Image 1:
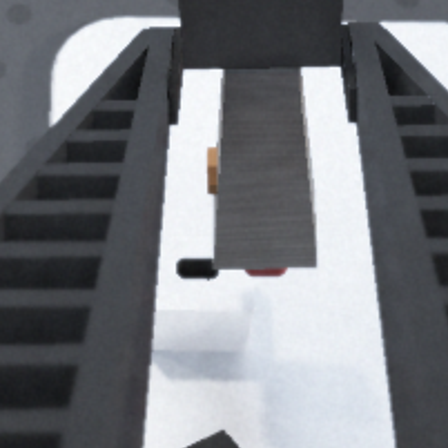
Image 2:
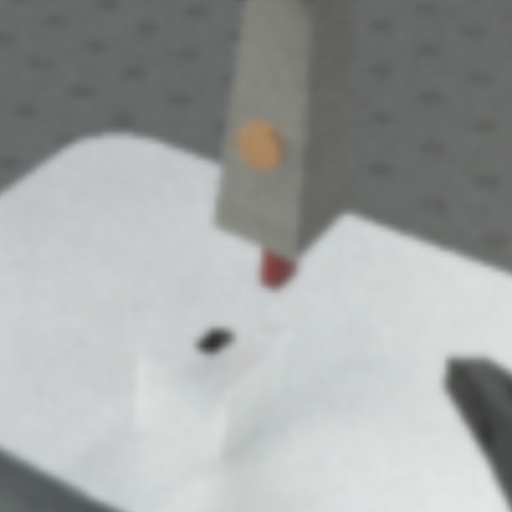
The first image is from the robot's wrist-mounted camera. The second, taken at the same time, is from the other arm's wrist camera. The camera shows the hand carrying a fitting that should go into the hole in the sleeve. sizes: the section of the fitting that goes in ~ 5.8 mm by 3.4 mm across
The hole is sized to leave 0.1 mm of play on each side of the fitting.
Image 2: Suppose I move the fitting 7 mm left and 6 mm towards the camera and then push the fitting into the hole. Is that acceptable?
Not yet. Tilt the fitting's upper end 3° right and 5° away from the camera, pivoting on its leading end. Then make that move, and slide it straight in.
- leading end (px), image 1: (265, 267)
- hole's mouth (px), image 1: (197, 268)
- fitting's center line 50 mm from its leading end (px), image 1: (261, 35)
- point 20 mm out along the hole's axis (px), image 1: (206, 190)
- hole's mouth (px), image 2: (214, 340)
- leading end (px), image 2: (278, 277)
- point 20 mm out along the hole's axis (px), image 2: (230, 205)
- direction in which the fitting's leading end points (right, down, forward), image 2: [0.08, 0.71, 0.70]
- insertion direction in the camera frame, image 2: [0.01, 0.76, 0.65]
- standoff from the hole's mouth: 6 mm
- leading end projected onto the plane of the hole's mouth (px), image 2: (272, 317)
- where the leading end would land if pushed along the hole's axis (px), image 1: (261, 290)
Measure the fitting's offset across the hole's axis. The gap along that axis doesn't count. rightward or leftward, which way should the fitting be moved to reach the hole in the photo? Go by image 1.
leftward
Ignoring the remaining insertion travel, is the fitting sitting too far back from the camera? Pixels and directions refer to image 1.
No.
